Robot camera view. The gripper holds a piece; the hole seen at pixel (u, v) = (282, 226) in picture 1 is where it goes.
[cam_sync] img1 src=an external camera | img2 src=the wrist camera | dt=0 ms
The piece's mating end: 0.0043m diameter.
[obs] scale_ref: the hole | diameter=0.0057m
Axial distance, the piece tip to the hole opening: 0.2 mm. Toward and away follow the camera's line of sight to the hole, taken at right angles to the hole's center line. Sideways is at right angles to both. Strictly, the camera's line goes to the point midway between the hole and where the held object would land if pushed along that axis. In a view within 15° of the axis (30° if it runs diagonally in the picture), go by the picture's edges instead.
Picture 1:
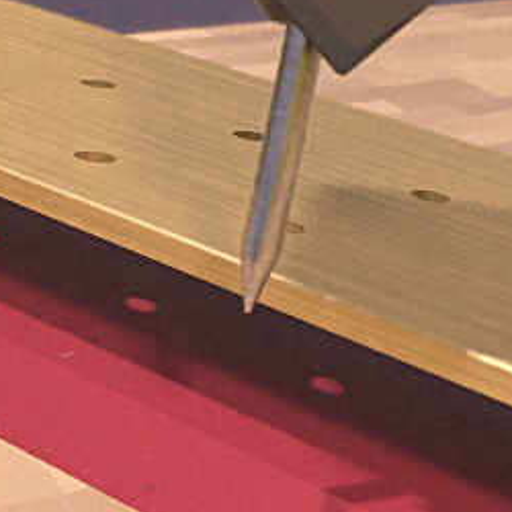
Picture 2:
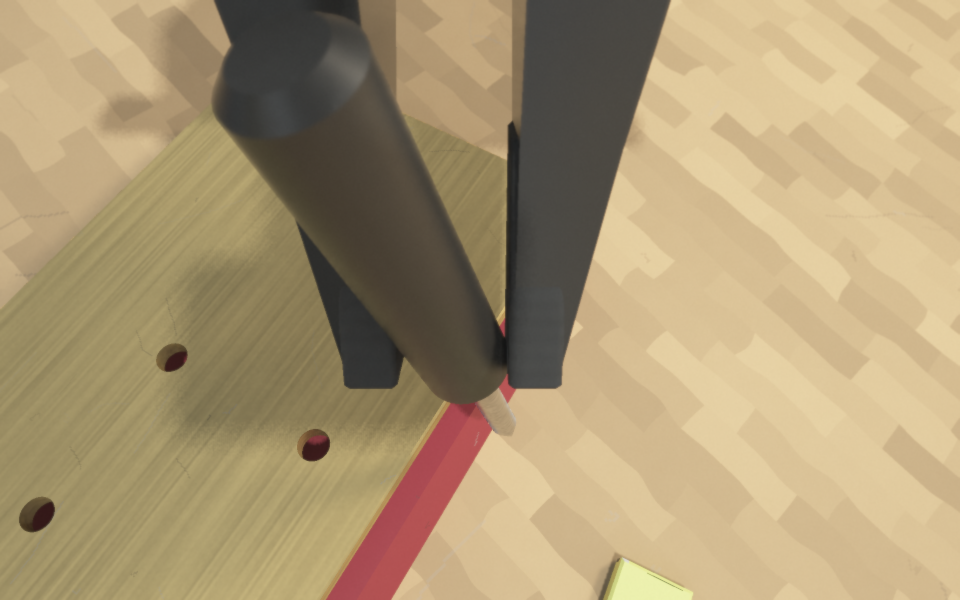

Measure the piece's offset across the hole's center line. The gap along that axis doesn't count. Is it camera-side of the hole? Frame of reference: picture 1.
Yes.

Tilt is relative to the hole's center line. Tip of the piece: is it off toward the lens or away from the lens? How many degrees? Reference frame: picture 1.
Toward the lens, 13°

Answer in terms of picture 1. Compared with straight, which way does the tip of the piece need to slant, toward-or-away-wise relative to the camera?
Away from the camera

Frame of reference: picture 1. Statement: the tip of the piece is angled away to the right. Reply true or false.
false
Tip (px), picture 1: (247, 312)
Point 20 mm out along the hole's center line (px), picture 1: (307, 67)
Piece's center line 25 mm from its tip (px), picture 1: (297, 73)
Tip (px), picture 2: (510, 434)
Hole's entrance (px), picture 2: (313, 445)
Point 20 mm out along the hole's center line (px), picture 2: (283, 407)
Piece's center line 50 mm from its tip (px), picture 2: (425, 295)
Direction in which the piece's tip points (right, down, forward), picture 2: [0.23, 0.48, 0.85]
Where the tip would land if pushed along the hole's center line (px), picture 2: (510, 435)
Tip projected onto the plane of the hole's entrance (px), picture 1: (247, 314)

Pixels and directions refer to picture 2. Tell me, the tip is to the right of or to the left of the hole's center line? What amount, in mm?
Right, 32.5 mm

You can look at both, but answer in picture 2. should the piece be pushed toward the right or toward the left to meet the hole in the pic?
toward the left
